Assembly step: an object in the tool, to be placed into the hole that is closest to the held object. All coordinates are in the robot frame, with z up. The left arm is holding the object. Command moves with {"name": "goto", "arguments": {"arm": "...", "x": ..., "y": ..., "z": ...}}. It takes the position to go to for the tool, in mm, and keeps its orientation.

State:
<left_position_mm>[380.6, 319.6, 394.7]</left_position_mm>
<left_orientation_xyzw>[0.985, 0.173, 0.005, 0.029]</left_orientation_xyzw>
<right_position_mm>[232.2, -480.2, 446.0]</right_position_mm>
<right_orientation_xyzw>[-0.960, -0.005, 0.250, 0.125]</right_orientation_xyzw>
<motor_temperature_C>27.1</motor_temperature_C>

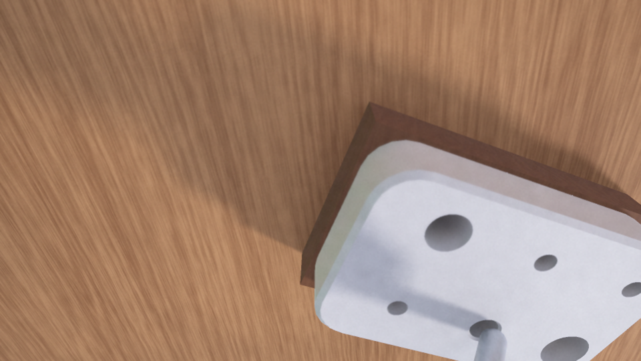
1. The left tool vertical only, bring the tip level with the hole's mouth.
{"name": "goto", "arguments": {"arm": "left", "x": 380.6, "y": 319.6, "z": 394.0}}
